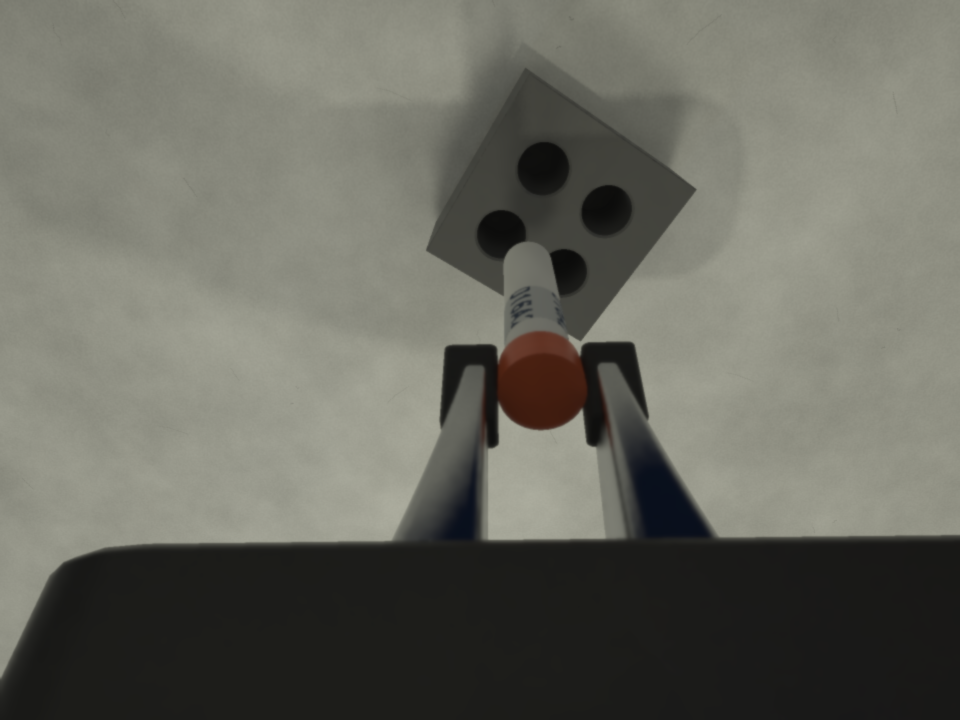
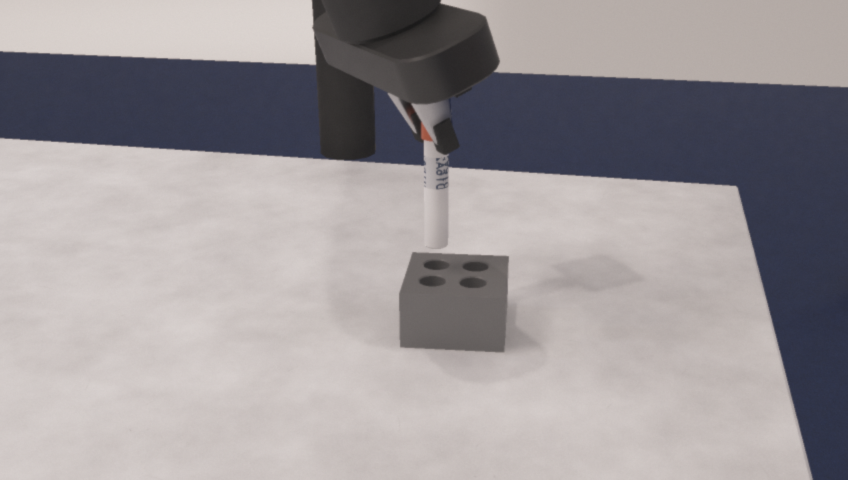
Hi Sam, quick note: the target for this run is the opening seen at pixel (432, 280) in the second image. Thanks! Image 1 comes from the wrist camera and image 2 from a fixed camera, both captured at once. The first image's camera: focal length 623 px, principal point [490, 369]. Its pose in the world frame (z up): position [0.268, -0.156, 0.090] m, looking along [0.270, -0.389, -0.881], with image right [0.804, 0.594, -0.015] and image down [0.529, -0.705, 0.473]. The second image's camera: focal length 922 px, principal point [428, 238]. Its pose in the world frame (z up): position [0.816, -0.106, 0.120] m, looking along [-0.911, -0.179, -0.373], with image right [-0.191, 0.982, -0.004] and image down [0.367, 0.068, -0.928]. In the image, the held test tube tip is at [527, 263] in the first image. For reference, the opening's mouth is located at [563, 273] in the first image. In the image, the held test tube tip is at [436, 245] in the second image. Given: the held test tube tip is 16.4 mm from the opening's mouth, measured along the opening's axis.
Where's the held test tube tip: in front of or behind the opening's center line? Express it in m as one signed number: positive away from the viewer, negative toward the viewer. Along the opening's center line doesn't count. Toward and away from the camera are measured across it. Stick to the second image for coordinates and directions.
0.0151

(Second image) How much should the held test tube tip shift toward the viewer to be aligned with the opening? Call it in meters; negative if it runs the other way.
0.0151

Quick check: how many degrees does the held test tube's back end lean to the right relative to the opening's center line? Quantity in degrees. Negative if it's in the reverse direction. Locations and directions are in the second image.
0

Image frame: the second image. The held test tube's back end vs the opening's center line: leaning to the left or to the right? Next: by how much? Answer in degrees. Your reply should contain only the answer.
0°
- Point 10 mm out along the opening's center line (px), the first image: [565, 283]
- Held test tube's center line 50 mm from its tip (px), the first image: [535, 334]
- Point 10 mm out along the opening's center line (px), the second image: [432, 264]
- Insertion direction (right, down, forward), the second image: [0.00, 0.93, 0.37]
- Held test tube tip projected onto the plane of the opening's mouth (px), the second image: [436, 270]
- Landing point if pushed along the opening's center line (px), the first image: [525, 247]
